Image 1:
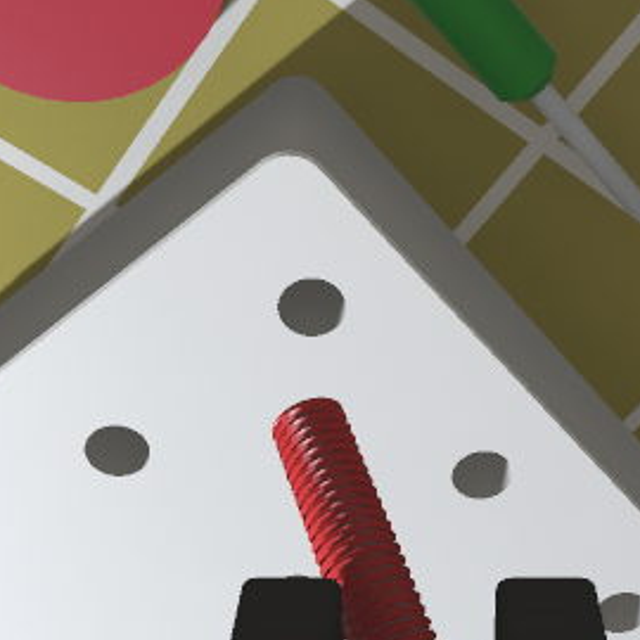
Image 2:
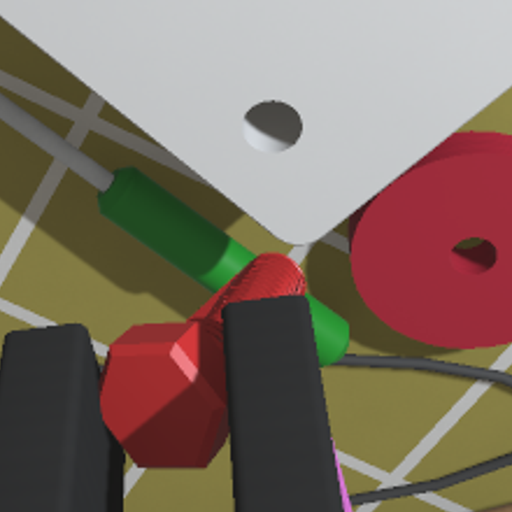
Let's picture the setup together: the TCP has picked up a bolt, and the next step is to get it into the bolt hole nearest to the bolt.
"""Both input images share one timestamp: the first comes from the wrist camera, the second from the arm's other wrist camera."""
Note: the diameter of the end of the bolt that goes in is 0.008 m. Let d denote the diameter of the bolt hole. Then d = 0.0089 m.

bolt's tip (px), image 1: (307, 419)
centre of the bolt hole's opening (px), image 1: (311, 307)
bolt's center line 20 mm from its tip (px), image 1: (372, 592)
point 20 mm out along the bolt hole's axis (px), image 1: (308, 399)
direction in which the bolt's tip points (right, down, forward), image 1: [-0.37, -0.69, 0.62]
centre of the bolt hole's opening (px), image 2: (271, 127)
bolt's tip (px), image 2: (276, 281)
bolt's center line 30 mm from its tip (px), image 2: (173, 388)
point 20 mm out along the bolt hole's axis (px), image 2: (273, 205)
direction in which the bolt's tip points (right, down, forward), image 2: [0.44, -0.17, 0.88]
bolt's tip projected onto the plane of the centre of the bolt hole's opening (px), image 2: (274, 153)
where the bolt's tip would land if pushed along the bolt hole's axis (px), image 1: (312, 277)
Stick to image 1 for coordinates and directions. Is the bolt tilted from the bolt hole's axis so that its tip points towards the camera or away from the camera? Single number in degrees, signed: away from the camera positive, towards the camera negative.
-18
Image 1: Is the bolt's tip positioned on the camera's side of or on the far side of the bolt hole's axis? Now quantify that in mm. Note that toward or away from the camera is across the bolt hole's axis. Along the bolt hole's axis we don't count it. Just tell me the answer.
camera's side, 4.5 mm
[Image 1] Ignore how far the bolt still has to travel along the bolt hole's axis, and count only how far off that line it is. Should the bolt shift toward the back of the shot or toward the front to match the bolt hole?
Toward the back
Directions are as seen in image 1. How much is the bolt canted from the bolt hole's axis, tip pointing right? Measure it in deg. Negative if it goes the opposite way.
-19
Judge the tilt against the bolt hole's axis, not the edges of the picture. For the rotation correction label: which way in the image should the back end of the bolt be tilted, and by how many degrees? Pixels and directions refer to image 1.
Left, 19°
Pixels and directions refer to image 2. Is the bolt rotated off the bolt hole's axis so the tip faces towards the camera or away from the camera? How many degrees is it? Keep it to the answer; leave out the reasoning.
away, 17 degrees
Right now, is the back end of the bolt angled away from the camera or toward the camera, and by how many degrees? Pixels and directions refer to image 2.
Toward the camera, 17 degrees
